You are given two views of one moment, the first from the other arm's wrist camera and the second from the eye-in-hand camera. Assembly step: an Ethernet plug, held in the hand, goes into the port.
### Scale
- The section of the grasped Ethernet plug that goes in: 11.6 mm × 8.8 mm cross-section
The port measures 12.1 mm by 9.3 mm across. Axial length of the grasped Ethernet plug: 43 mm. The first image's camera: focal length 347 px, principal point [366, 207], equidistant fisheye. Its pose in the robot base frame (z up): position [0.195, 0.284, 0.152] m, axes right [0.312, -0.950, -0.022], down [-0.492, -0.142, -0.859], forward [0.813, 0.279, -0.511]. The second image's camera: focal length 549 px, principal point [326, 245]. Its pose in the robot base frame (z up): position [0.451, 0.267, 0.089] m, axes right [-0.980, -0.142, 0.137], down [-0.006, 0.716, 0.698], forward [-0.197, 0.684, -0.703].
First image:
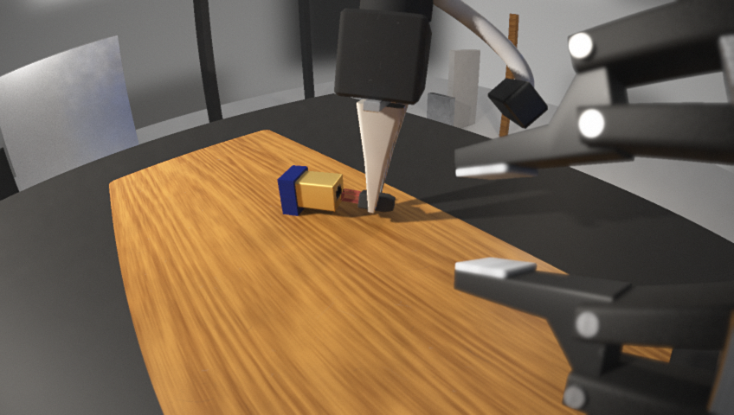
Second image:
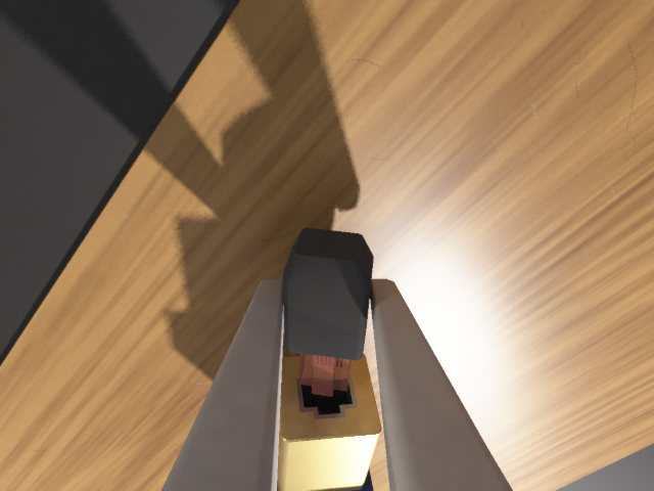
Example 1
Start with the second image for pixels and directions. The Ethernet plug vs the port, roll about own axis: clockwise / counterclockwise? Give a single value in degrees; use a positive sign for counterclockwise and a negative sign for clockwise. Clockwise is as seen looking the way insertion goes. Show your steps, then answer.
Across its tip, its midline runs from [302, 374] to [348, 380]
Matched to the port, that would run from [302, 379] to [348, 375]
So it's rolled about 17° clockwise
Answer: -17
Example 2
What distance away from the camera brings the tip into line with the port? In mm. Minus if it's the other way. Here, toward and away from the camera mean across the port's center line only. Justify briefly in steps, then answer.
The second image: tip at [325, 377], port at [326, 393]
The first image: tip at [342, 195], port at [338, 192]
Let g be the gap along the axis, d the offset away from the second image's camera, and s the offset to the right in the second image
s ≈ -0.9 mm
In the second image it looks 3.6 mm out along the axis: 0.52 g + 0.86 d + 0.01 s = 3.6
In the first image it looks 3.4 mm out along the axis: 0.95 g + 0.08 d - 0.31 s = 3.4
Solving: g = 3.1 mm, d = 2.3 mm
Answer: -2.3
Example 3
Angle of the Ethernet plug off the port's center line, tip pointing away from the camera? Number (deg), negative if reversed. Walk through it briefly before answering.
If it were straight, the Ethernet plug would be seen about 33° from end-on
It's seen about 37° from end-on
Its tail end leans 37 - 33 = 4° farther from the camera, so its tip points closer to the camera
Answer: -4
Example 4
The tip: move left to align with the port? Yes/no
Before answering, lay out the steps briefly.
Tip at [325, 377], port at [326, 393]
Gap along the axis ≈ 3.1 mm
Pushed straight in, it lands at [324, 384]
Its miss has a component of 3.6 px left
Scale that way ≈ 3.99 px/mm
Offset = 3.6 / 3.99 = 0.9 mm
Answer: No
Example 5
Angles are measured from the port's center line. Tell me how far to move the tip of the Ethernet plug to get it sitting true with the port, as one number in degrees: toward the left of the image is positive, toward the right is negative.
4°
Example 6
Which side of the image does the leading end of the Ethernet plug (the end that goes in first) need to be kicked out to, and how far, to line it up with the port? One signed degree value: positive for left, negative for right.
4°
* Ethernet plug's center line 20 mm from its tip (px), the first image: [366, 199]
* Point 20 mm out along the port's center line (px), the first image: [362, 194]
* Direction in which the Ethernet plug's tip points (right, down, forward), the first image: [-0.98, -0.17, 0.14]
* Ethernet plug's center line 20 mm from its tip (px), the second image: [327, 322]
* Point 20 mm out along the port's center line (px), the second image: [334, 345]
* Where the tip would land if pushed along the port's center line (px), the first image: [339, 194]
